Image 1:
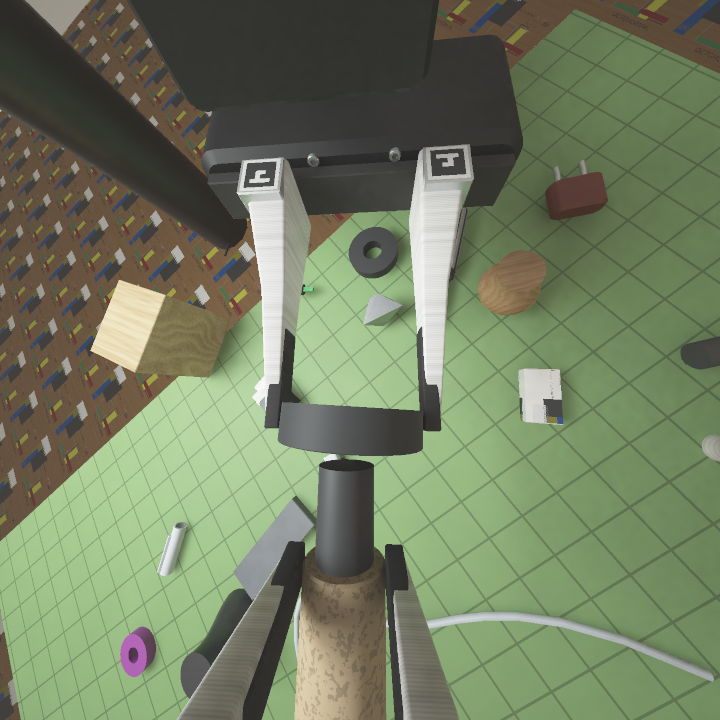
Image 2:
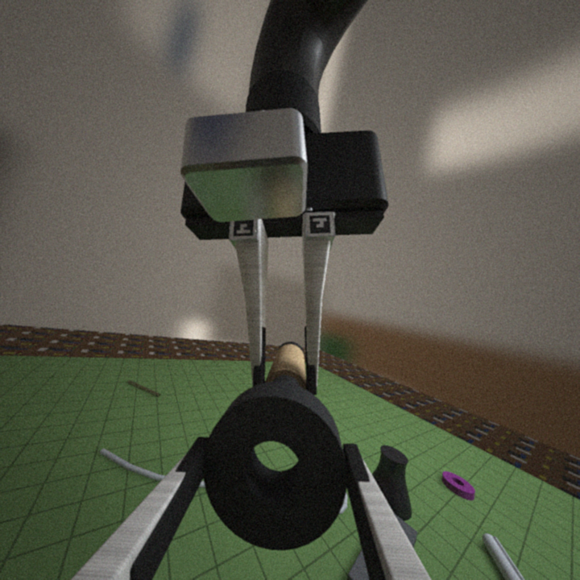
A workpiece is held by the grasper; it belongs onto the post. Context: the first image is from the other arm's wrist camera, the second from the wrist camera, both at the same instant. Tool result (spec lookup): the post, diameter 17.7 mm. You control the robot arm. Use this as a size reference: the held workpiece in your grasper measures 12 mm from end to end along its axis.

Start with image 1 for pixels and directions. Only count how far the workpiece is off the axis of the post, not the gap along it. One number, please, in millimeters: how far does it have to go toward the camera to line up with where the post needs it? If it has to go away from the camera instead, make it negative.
+6.5 mm
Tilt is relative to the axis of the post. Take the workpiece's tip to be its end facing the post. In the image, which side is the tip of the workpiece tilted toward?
Left
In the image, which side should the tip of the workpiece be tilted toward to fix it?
Right
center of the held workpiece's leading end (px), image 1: (350,442)
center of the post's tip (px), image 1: (346,464)
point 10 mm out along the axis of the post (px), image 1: (347,432)
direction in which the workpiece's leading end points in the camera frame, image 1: [-0.06, 0.98, -0.21]
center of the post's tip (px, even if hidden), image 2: (280,419)
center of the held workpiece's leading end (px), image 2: (277,445)
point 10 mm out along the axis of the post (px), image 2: (278,434)
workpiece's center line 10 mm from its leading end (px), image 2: (273,465)
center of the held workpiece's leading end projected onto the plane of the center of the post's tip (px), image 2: (279,434)
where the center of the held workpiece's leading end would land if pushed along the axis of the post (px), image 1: (350,460)
